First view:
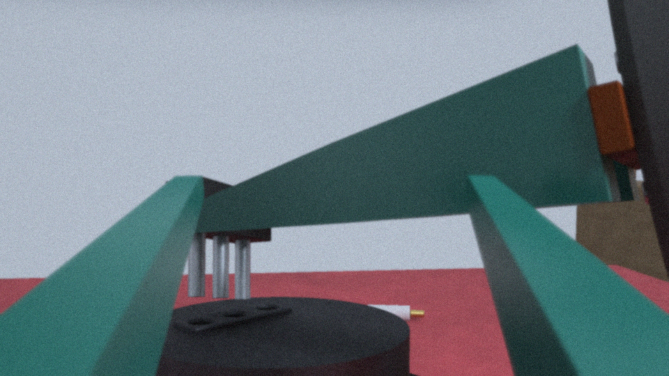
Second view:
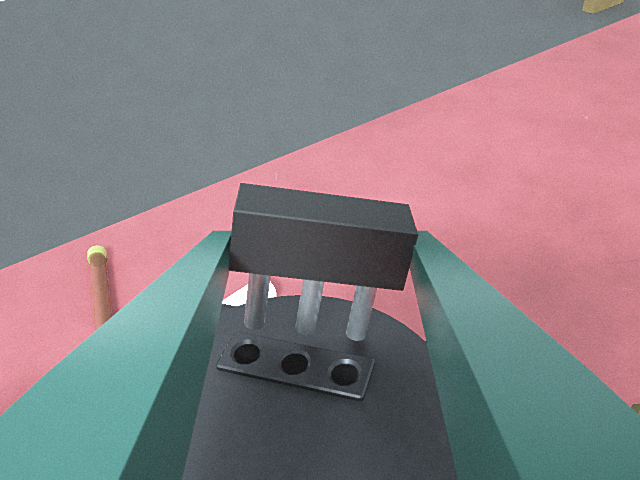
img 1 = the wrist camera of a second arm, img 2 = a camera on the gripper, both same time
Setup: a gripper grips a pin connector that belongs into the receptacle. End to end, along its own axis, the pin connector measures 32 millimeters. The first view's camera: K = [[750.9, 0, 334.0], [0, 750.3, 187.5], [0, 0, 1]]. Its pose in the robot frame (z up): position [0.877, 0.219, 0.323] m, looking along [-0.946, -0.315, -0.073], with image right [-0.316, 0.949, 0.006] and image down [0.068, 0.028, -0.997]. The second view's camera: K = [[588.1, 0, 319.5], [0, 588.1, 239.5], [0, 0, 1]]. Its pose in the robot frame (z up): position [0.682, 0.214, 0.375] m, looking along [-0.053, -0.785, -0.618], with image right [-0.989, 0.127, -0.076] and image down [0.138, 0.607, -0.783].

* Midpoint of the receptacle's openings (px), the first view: (234, 314)
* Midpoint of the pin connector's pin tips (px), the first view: (220, 298)
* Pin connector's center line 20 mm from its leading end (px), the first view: (221, 230)
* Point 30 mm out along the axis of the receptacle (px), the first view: (234, 209)
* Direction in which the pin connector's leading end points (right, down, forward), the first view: [0.02, 0.98, -0.19]
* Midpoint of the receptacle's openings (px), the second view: (294, 361)
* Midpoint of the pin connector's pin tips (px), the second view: (305, 328)
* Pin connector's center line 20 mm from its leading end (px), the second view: (317, 257)
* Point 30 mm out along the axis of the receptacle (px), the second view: (278, 262)
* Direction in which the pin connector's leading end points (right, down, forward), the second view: [-0.15, 0.85, 0.50]
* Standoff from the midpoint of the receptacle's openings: 3.4 mm
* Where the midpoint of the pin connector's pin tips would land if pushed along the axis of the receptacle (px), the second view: (306, 338)
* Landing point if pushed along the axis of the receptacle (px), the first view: (220, 309)
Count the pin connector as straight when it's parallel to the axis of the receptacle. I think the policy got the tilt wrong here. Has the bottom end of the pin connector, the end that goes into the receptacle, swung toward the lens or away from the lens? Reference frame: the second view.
toward
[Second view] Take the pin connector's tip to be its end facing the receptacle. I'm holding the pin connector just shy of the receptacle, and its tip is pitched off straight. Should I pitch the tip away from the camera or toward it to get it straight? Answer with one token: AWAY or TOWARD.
AWAY
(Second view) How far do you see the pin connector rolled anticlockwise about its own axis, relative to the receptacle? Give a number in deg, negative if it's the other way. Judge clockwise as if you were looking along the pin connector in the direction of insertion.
19
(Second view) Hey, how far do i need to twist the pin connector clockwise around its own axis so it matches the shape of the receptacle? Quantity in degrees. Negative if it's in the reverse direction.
19
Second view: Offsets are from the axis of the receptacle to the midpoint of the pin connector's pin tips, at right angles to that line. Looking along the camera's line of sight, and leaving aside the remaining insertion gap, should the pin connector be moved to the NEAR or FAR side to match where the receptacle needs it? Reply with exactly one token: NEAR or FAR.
NEAR
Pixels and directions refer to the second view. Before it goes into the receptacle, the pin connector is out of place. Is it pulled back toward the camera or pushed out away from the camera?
Pushed out
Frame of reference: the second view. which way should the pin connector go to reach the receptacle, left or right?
left
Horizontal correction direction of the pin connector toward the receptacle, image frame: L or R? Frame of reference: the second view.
L
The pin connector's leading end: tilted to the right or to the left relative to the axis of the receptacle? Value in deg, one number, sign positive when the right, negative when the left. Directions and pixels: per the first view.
-1
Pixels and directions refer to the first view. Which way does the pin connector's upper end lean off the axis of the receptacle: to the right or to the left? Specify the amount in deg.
1° right
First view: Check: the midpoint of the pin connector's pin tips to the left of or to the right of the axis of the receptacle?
Left
